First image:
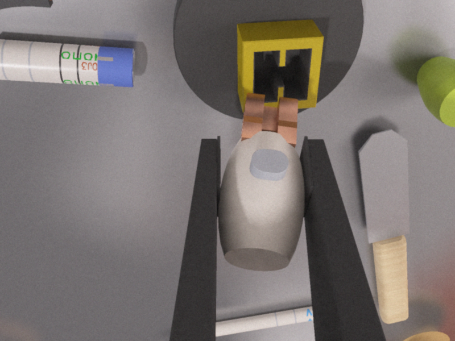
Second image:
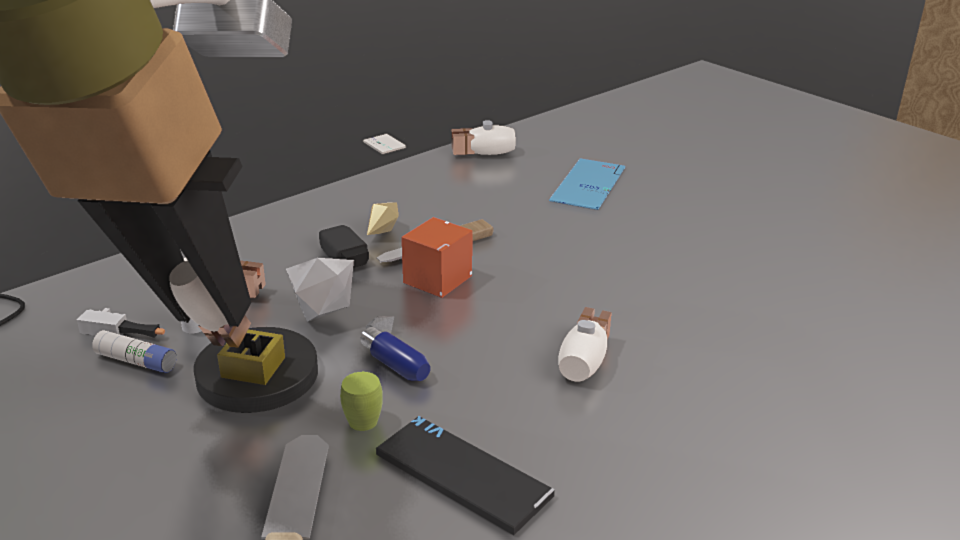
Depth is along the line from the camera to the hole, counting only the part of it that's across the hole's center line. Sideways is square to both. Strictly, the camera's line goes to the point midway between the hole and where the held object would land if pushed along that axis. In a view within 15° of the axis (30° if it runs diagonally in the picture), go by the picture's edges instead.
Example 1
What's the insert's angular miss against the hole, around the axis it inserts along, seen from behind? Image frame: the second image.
5 degrees clockwise
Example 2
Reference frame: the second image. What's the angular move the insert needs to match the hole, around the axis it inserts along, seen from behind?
5 degrees counterclockwise
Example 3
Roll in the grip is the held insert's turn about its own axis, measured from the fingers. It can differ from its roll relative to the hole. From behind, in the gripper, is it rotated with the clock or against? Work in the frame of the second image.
with
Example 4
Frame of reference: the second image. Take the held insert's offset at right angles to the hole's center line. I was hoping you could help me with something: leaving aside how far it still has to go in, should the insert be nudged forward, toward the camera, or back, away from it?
back
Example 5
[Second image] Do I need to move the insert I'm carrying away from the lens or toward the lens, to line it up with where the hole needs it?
I need to move it away from the lens.
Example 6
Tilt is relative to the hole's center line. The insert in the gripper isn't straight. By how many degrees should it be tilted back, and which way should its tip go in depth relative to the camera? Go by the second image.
12°, tip toward the camera
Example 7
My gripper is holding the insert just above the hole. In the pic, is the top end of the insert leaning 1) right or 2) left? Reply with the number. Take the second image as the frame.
2
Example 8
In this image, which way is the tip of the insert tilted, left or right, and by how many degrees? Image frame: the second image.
Right, 21 degrees
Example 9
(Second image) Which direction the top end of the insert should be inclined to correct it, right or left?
It should be inclined to the right.
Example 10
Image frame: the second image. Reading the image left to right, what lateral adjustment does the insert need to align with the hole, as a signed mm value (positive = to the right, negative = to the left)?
+8.7 mm
